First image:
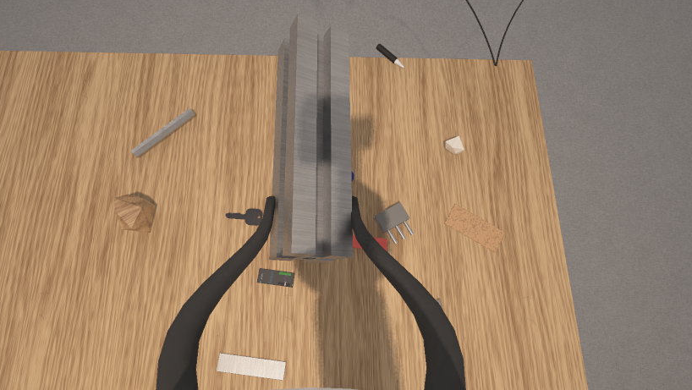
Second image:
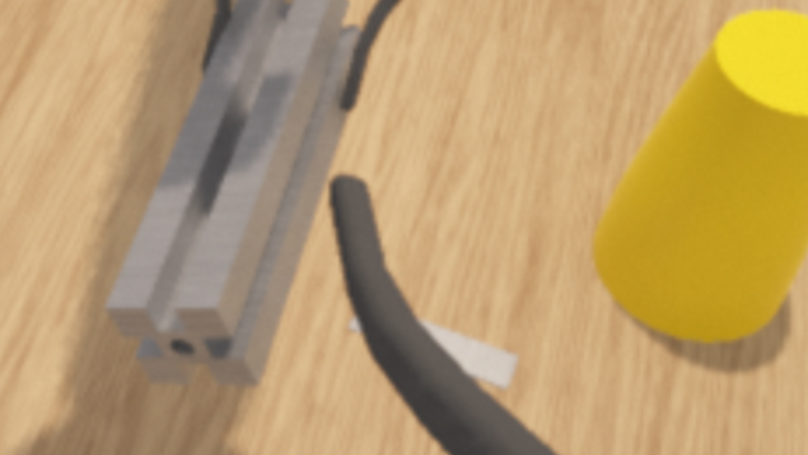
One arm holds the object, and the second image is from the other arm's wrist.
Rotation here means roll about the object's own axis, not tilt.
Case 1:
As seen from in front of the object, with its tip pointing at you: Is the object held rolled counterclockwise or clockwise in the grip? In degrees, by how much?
Counterclockwise, 25°
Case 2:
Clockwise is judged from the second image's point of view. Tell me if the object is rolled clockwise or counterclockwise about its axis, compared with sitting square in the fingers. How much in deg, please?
Counterclockwise, 25°
